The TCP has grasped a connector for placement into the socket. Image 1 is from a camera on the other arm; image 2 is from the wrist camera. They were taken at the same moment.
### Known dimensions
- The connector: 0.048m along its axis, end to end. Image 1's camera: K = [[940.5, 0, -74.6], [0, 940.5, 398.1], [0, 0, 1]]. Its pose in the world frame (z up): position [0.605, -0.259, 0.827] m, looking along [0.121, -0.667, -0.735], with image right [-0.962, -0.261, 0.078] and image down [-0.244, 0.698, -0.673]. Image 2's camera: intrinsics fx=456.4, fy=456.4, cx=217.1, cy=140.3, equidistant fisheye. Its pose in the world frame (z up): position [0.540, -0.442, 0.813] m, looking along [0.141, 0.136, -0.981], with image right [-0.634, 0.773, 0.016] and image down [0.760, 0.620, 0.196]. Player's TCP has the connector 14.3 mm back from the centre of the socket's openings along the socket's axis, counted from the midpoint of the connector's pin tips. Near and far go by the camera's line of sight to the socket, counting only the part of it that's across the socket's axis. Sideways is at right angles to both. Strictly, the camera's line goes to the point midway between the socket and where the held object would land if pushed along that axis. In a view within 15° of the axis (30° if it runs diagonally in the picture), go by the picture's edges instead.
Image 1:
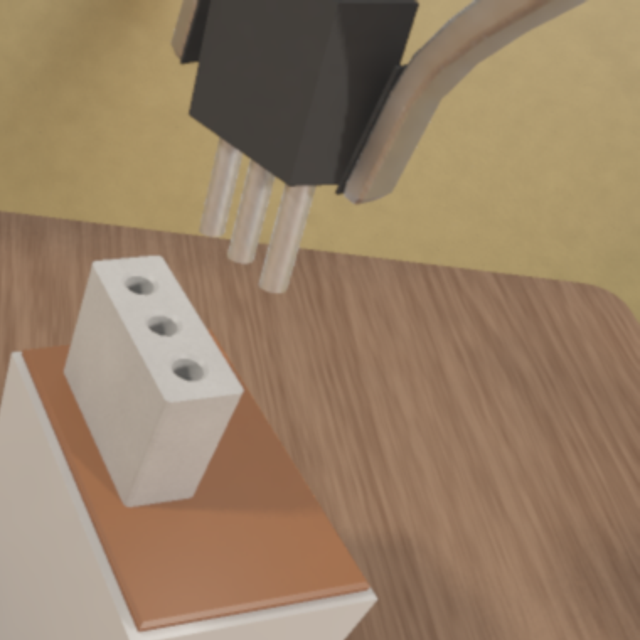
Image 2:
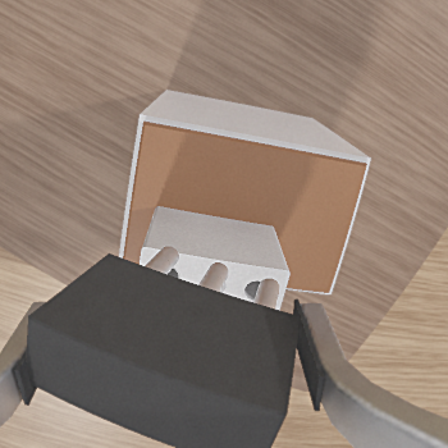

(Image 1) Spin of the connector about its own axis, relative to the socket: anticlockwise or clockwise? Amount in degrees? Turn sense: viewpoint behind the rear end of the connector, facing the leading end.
3° clockwise

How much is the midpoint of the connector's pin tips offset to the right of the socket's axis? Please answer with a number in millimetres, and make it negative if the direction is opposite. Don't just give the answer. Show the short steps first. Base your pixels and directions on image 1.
Leading end at [240, 257], socket at [163, 323]
Gap along the axis ≈ 14.3 mm
Pushed straight in, it lands at [216, 314]
Its miss has a component of 46.6 px to the right
Scale that way ≈ 5.26 px/mm
Offset = 46.6 / 5.26 = 8.9 mm
Answer: 8.9

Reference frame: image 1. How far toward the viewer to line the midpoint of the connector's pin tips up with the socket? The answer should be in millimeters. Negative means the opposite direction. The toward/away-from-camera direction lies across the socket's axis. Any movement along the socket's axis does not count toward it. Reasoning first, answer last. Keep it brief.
Image 1: leading end at [240, 257], socket at [163, 323]
Image 2: leading end at [218, 271], socket at [211, 285]
Let g be the gap along the axis, d the offset away from image 1's camera, and s the offset to the right in image 1
s ≈ 8.9 mm
In image 1 it looks 15.7 mm out along the axis: 0.77 g + 0.64 d - 0.02 s = 15.7
In image 2 it looks -3.1 mm out along the axis: 0.49 g - 0.65 d - 0.57 s = -3.1
Solving: g = 14.2 mm, d = 7.7 mm
Answer: 7.7

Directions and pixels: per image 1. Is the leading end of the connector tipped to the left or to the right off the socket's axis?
Right

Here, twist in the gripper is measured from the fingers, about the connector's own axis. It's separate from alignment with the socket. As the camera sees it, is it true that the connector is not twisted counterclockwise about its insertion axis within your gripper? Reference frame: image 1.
Yes

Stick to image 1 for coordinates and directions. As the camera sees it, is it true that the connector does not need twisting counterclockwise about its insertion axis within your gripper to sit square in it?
No

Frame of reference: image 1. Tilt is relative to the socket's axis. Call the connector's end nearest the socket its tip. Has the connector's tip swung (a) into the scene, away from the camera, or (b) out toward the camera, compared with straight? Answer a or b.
b

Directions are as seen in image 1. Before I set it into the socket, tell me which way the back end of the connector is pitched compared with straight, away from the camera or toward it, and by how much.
Away from the camera by 12°
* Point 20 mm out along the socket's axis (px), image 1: [193, 241]
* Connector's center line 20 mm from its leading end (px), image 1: [266, 152]
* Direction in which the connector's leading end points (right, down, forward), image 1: [-0.05, 0.83, 0.55]
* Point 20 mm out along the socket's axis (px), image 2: [212, 327]
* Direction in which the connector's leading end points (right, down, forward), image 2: [0.22, -0.12, 0.97]
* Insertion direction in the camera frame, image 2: [-0.02, -0.20, 0.98]
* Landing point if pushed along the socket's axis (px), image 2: [217, 246]
